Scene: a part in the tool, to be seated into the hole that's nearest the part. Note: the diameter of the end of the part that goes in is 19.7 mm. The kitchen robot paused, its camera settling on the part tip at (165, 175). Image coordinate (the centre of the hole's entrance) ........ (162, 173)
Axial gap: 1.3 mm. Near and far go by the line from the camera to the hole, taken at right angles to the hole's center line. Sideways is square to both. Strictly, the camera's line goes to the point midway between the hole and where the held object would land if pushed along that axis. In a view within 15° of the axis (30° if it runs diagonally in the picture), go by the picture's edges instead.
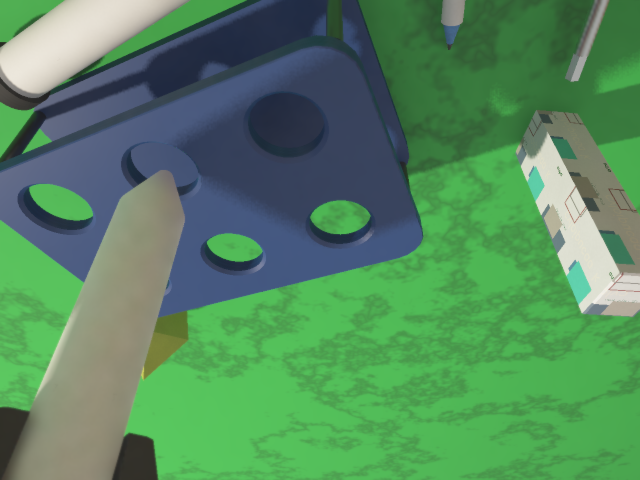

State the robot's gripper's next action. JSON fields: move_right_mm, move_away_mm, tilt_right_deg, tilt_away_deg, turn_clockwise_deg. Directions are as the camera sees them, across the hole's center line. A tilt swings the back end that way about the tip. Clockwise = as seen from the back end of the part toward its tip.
{"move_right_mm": -1.2, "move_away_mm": 1.0, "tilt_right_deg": 0, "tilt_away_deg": 0, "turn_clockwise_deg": 0}
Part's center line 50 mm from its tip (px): (121, 301)
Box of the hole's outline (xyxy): [125, 145, 197, 199]
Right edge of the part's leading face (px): (172, 178)
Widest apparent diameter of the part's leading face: 16 px
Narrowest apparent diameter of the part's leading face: 11 px
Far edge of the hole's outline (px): (154, 196)
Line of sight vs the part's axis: 44 degrees
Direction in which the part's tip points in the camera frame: [0.01, -0.75, 0.66]
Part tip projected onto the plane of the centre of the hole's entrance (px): (166, 172)
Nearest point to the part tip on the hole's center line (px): (161, 176)
